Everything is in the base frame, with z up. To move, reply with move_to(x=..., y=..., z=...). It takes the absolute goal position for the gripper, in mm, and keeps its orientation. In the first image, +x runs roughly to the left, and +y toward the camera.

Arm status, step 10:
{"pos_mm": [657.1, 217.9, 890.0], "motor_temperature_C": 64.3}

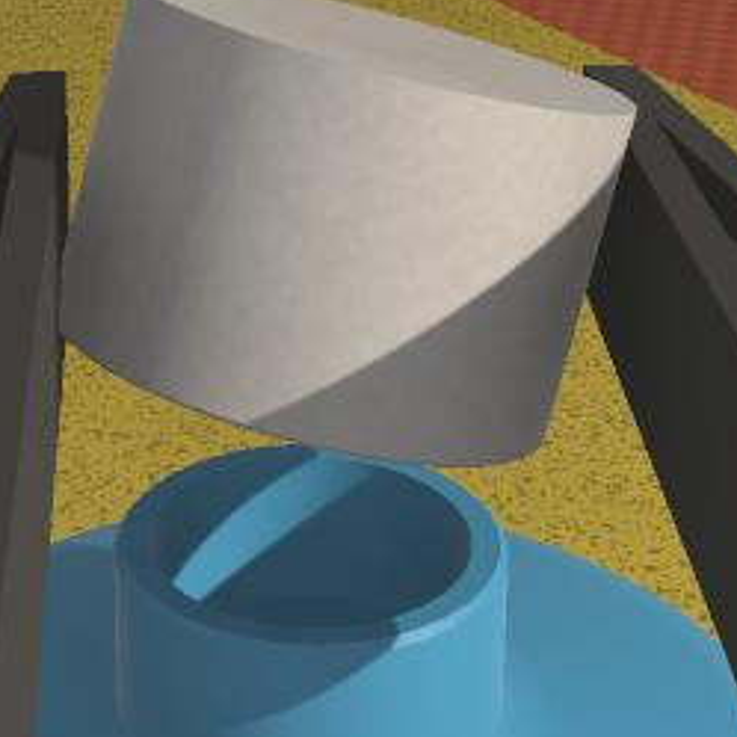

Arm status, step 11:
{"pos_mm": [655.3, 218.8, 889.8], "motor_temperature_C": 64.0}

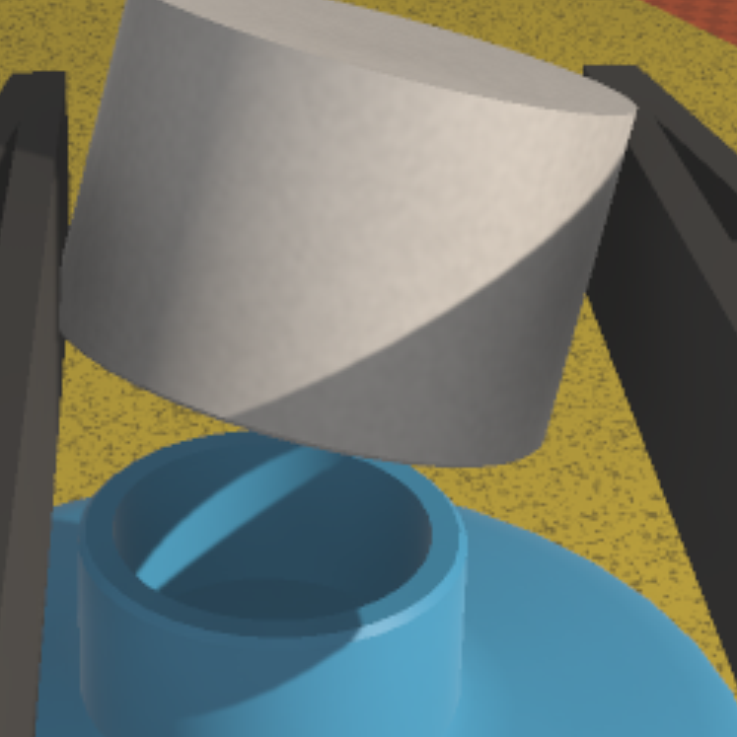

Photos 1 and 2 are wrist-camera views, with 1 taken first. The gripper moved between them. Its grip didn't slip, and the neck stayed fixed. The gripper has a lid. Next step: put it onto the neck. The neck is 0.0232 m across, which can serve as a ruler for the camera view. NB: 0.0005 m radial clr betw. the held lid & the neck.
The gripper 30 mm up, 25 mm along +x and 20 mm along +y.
move_to(x=680.3, y=238.8, z=919.8)

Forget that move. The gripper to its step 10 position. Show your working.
Now at [655.3, 218.8, 889.8]
Move by [1.8, -0.9, 0.2]
x: 655.3 + 1.8 = 657.1
y: 218.8 - 0.9 = 217.9
z: 889.8 + 0.2 = 890.0
Answer: move_to(x=657.1, y=217.9, z=890.0)

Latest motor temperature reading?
64.0 C
